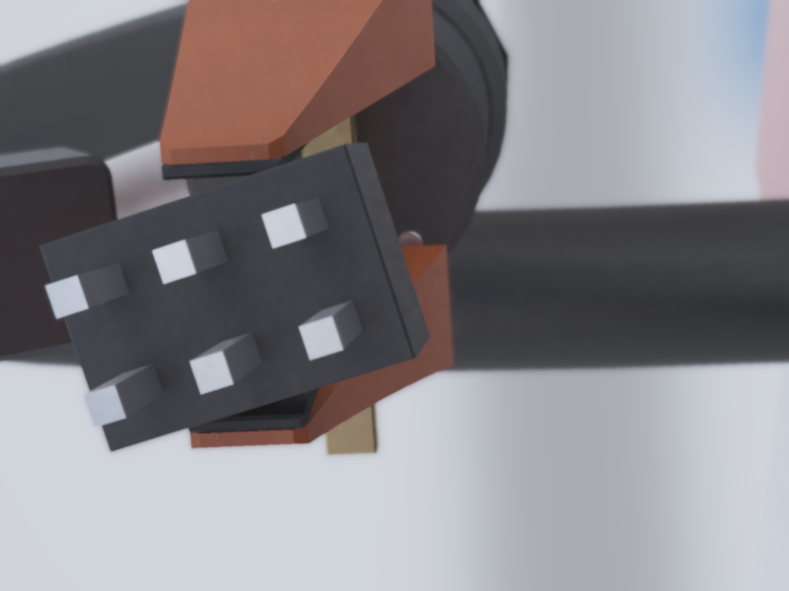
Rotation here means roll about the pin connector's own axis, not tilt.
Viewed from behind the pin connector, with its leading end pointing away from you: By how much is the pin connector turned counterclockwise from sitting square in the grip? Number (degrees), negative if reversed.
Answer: -15

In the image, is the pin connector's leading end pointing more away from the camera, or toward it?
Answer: Toward
